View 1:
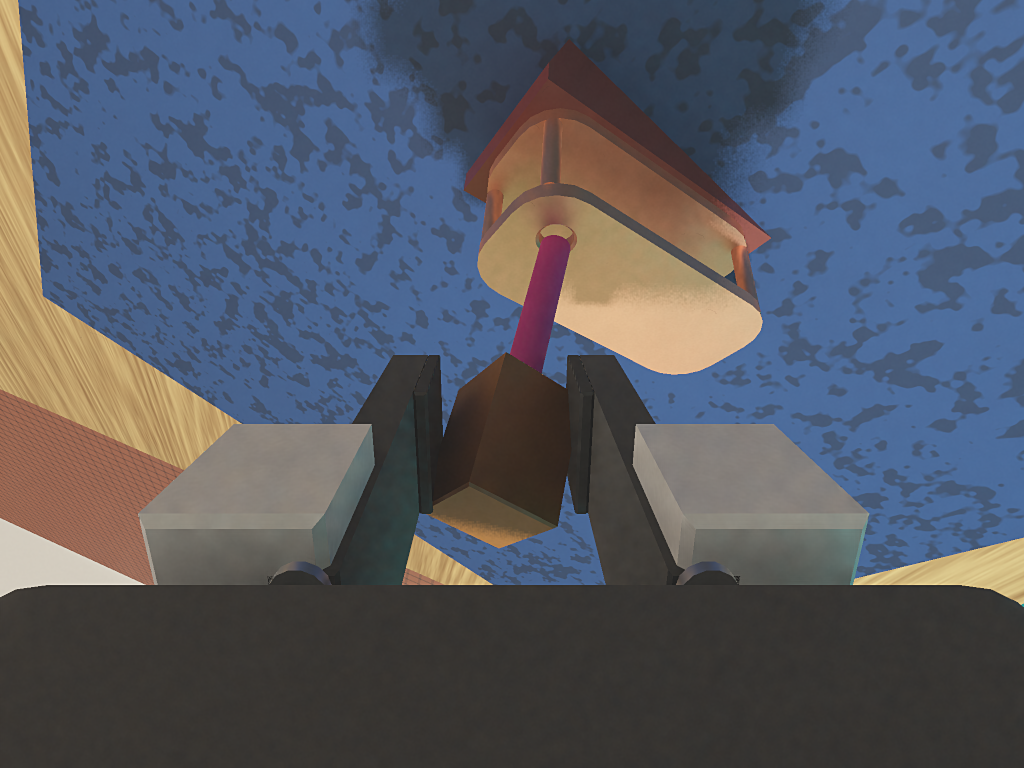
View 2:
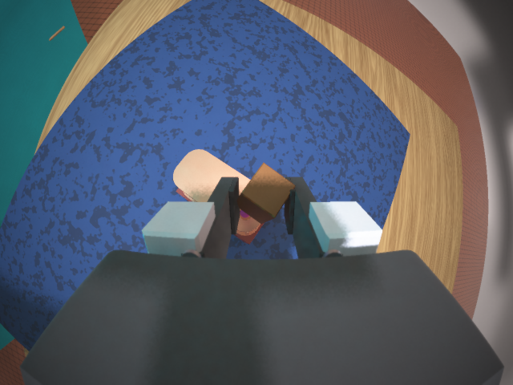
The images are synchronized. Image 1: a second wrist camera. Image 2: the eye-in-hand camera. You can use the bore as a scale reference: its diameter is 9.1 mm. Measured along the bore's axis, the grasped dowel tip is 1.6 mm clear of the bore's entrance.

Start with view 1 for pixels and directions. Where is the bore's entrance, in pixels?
[556, 240]
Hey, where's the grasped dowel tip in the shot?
[555, 245]
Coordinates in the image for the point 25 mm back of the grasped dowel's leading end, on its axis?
[537, 316]
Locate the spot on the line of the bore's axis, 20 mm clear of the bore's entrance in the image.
[554, 298]
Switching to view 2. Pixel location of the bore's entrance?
[244, 213]
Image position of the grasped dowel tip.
[245, 213]
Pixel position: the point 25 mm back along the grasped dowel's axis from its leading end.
[250, 207]
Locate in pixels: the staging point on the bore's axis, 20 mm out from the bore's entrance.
[244, 208]
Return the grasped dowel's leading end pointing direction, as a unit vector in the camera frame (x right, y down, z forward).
[-0.22, 0.25, 0.94]
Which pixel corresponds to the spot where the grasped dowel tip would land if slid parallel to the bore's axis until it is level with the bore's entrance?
[245, 213]
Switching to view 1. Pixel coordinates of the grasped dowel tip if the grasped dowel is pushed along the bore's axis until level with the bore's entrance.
[555, 241]
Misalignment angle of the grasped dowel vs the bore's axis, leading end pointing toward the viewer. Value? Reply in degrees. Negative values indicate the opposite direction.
-3
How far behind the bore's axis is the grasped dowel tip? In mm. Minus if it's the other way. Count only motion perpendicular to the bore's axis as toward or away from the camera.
0.4
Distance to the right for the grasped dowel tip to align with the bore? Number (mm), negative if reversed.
0.1
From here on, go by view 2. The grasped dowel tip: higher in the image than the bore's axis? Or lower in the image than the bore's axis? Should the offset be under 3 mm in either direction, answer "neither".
neither
